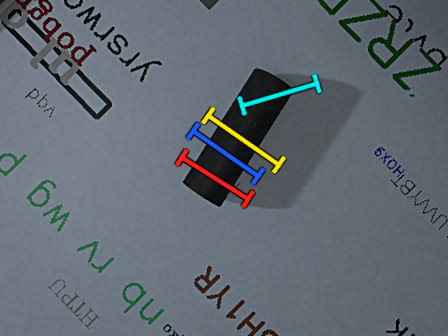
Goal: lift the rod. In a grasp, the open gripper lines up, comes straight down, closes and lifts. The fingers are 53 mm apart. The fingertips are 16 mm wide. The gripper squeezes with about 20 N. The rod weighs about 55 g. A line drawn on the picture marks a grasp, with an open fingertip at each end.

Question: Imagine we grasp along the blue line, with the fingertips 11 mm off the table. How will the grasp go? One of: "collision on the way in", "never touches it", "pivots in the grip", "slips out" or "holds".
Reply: holds
